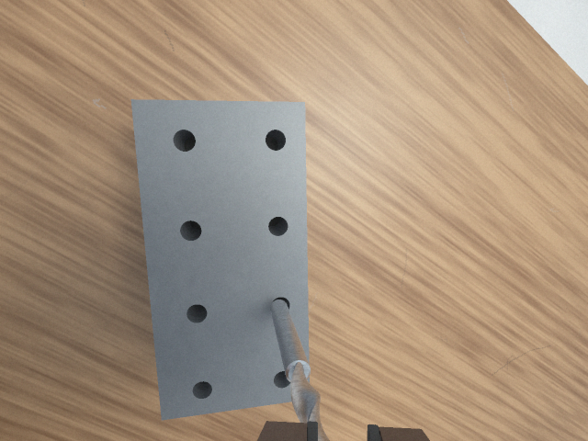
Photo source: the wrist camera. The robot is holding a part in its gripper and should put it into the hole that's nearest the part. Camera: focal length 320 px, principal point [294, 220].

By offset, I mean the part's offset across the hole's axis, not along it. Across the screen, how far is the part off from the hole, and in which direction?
0.7 mm to the left
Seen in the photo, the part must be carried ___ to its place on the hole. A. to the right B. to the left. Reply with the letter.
A
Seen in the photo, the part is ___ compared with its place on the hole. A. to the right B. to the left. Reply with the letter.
B
